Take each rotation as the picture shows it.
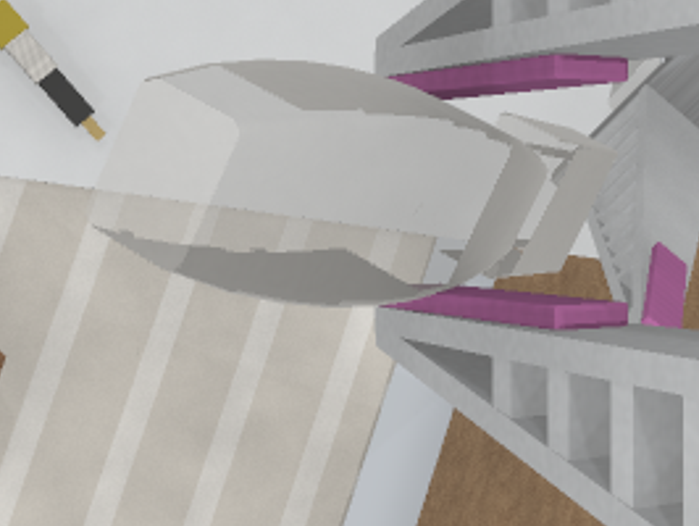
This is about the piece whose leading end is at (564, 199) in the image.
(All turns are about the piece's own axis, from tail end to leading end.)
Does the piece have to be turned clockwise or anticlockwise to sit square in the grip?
anticlockwise
